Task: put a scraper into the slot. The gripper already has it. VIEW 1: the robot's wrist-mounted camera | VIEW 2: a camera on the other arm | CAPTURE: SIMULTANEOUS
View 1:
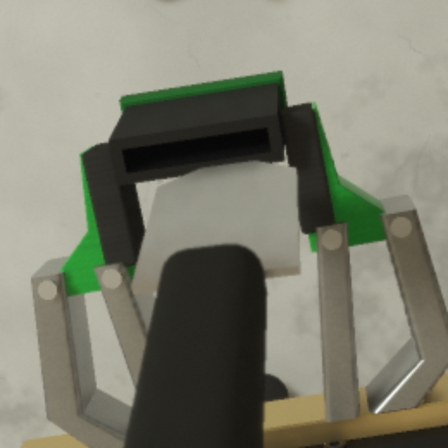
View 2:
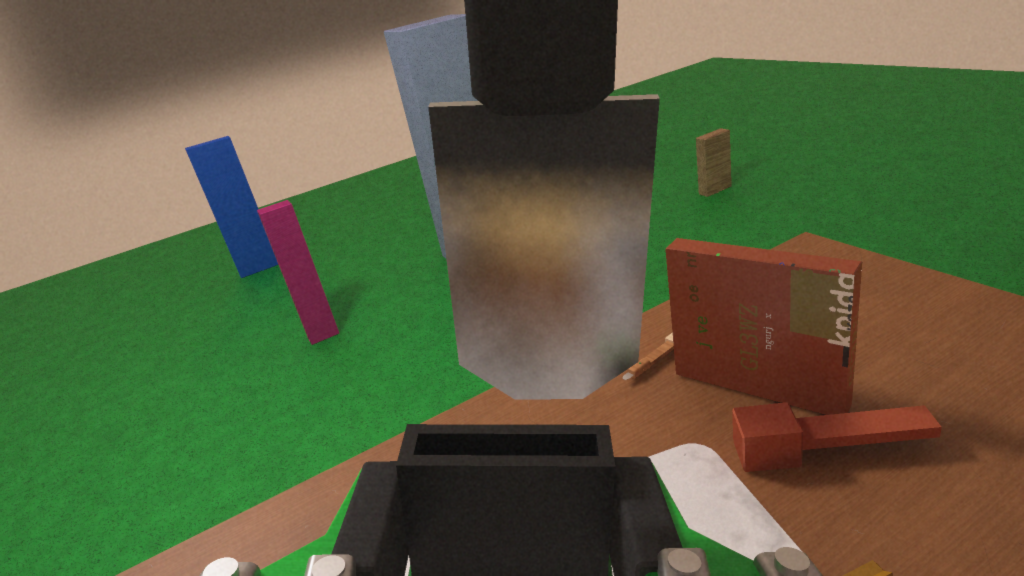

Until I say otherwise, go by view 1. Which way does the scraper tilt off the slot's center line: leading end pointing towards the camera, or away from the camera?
towards
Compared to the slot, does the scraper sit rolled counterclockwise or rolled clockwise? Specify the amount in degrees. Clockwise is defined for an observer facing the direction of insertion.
0 deg
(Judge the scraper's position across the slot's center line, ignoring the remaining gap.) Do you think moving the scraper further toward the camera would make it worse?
Yes
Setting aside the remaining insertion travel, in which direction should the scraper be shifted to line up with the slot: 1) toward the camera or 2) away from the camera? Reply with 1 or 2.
2
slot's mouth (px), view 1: (196, 150)
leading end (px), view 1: (228, 166)
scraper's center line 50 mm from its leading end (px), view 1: (214, 283)
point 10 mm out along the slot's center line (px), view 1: (192, 164)
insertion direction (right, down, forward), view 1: [0.09, -0.32, 0.94]
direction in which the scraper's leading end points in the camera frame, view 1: [0.09, -0.41, 0.91]
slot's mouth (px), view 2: (506, 444)
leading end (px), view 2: (548, 397)
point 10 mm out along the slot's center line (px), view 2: (504, 398)
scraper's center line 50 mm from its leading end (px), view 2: (542, 92)
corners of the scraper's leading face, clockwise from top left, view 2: (515, 396), (582, 395), (582, 398), (514, 399)
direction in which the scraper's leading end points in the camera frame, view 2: [0.05, 0.83, 0.55]
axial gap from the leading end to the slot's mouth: 11.1 mm
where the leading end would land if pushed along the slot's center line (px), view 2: (548, 449)
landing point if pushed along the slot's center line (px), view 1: (230, 150)
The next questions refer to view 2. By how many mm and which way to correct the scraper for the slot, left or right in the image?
7.3 mm left
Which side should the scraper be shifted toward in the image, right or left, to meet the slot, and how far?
Left, 7.3 mm
